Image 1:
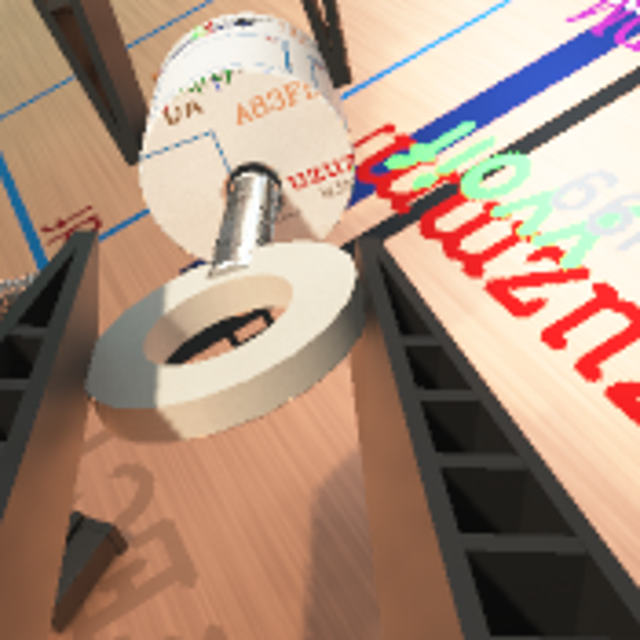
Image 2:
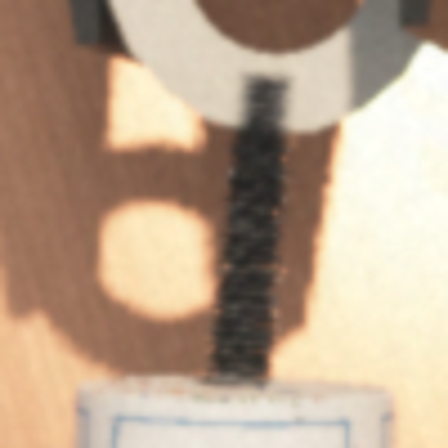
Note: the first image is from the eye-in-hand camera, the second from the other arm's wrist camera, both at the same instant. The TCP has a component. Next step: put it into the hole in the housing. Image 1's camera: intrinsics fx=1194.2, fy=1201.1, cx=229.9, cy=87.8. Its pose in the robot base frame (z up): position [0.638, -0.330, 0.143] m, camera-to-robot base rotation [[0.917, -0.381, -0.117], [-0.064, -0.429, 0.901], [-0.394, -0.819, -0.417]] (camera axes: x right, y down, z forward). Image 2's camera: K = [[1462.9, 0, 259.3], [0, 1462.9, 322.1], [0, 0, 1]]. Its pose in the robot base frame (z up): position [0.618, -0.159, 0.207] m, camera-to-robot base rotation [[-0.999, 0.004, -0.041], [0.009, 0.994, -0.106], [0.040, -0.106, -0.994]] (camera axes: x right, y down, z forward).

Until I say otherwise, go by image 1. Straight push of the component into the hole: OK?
No. Swing the component's rear end 5° to the right, pivoting on its tip. Then slide it straight in.
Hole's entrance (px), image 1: (254, 192)
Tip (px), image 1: (254, 194)
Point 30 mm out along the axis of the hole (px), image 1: (256, 285)
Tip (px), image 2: (238, 379)
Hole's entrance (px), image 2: (238, 383)
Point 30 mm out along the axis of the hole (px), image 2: (243, 103)
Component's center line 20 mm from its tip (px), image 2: (256, 193)
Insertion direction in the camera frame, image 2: [-0.02, 1.00, 0.03]
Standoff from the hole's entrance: 0.5 mm
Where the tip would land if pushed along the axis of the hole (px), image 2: (238, 383)
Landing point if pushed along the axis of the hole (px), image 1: (254, 192)
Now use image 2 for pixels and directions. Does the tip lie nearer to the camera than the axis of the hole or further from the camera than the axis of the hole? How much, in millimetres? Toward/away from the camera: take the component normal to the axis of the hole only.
0.0 mm
